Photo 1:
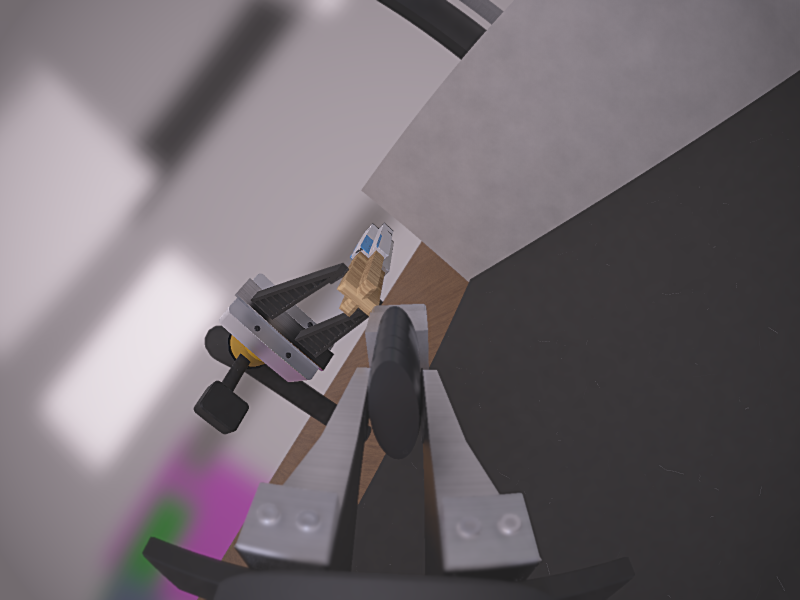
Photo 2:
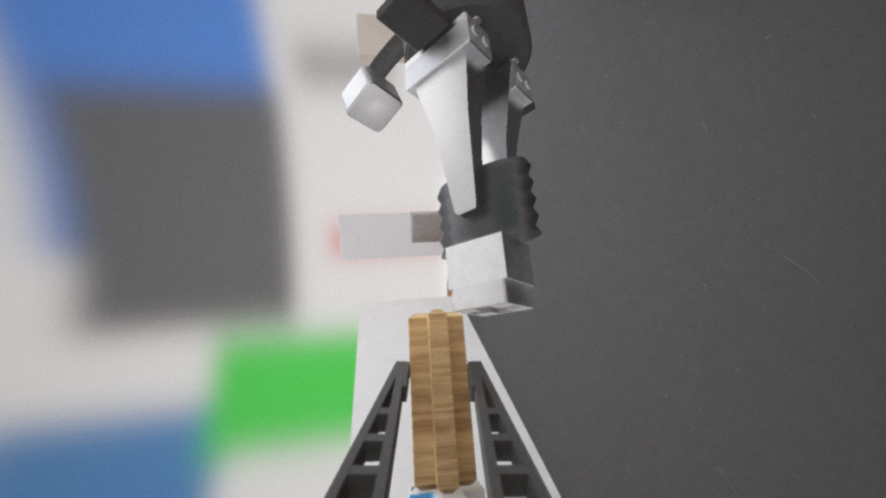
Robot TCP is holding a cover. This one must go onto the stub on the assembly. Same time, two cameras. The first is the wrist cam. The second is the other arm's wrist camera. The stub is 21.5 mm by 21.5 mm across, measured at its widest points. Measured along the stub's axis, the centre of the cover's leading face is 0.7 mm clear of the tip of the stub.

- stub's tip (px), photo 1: (357, 299)
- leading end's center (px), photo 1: (400, 328)
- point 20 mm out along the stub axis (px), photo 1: (351, 317)
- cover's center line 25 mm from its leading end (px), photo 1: (398, 355)
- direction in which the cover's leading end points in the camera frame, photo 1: [0.05, -0.39, 0.92]
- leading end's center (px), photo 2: (494, 310)
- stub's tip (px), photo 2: (434, 313)
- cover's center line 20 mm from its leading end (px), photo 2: (489, 264)
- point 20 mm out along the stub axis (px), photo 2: (431, 266)
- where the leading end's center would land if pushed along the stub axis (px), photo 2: (494, 311)
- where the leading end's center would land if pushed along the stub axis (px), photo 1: (400, 327)
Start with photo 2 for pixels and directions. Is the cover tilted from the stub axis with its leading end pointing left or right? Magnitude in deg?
0°
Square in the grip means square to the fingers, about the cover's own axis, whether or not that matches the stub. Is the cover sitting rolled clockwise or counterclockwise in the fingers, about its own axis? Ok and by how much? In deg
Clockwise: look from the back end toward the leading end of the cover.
counterclockwise, 5°
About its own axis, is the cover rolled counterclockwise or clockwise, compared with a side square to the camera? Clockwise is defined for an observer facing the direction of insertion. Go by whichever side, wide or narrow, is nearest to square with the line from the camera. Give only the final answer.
clockwise
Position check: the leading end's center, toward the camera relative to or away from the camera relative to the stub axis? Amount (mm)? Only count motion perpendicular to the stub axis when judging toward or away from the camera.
away, 8.2 mm
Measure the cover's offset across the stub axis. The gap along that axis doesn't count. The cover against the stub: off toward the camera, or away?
away
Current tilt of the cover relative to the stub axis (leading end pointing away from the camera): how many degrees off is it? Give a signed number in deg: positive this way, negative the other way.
2
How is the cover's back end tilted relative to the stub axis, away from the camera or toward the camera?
toward
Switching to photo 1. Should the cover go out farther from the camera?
No
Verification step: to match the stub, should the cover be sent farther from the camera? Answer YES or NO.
NO
